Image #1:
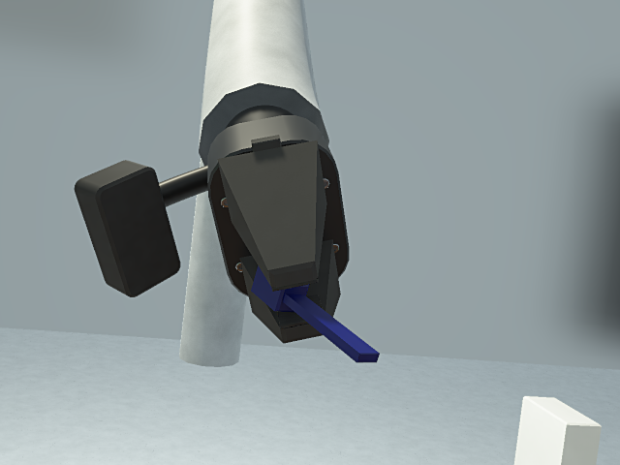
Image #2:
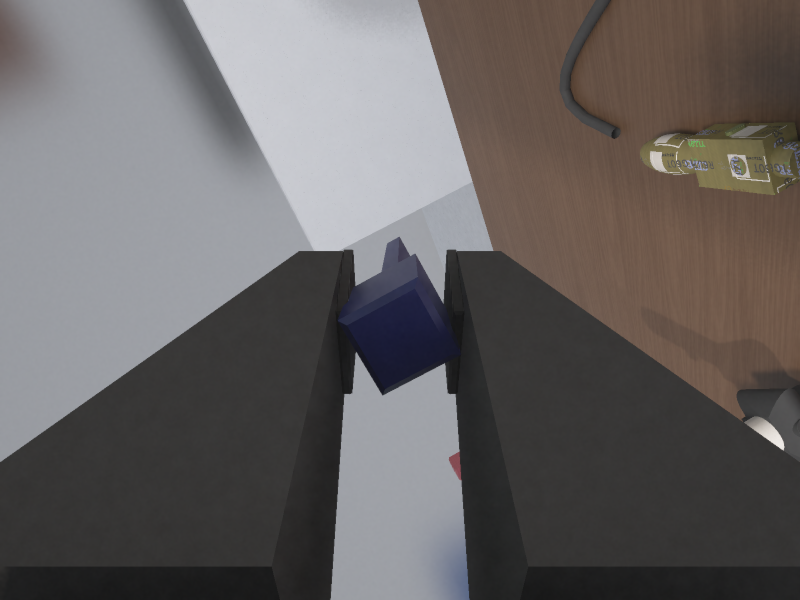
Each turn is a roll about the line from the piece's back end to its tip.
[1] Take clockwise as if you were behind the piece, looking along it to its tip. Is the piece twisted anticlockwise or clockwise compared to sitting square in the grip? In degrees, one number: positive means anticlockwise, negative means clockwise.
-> 29
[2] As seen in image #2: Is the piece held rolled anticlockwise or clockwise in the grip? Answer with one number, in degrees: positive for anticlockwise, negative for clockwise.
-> 29
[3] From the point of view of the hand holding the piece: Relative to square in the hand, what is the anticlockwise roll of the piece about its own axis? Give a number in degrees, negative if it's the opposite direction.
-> 29
